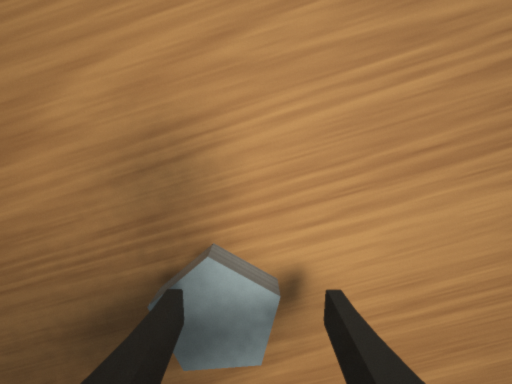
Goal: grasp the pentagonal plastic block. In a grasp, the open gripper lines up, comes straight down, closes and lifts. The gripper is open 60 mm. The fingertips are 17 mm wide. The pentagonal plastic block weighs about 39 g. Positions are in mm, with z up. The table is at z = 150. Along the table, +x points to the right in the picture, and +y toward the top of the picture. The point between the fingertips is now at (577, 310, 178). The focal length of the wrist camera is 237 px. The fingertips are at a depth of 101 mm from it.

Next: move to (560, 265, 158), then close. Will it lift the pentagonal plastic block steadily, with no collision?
Yes

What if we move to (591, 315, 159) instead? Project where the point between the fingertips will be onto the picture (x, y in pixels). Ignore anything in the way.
(281, 271)

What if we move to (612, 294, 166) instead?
(325, 319)
